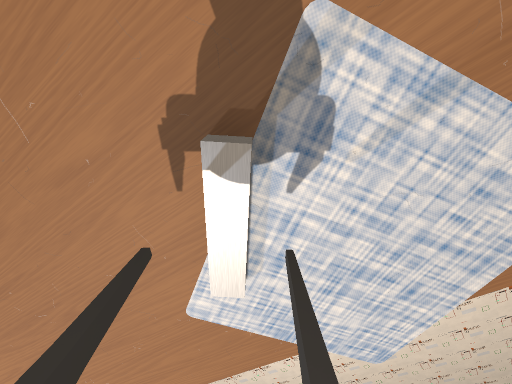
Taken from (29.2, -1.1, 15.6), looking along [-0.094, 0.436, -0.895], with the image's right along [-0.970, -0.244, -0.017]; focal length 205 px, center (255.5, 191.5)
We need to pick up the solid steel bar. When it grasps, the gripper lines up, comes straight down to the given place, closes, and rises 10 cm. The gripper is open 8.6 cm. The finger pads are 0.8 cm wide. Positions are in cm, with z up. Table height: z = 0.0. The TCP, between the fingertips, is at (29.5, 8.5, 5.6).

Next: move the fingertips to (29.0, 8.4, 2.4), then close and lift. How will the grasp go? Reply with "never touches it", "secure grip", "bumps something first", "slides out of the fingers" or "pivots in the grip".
never touches it

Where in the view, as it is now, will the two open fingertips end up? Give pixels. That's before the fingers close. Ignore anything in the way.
(176, 222) and (286, 223)
